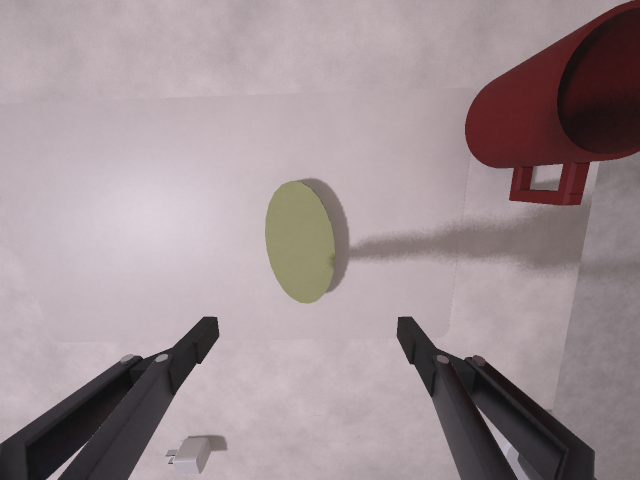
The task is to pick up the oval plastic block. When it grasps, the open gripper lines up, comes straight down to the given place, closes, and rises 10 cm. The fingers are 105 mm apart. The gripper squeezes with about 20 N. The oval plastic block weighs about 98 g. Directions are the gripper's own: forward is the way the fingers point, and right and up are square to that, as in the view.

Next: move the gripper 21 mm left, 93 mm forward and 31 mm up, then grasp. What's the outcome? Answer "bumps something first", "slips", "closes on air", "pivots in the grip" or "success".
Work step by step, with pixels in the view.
Open fingertips: (236, 238) and (346, 237)
Their height above the table: 14 mm
Way in: clear.
The fingers overlap it by 5 mm from their tips.
Width at the pads: 64 mm
Once gripped, the pads press on it head-on.
Weight: about 98 g
Center of mass: (301, 243), 7 mm horizontally from the middle of where it's gripped
The pads can hold that.
Answer: success

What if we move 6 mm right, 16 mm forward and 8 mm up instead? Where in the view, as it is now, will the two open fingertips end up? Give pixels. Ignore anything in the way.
(236, 300) and (399, 300)

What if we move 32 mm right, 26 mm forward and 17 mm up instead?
(278, 281) and (433, 280)

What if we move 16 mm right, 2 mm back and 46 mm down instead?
(251, 392) and (418, 393)
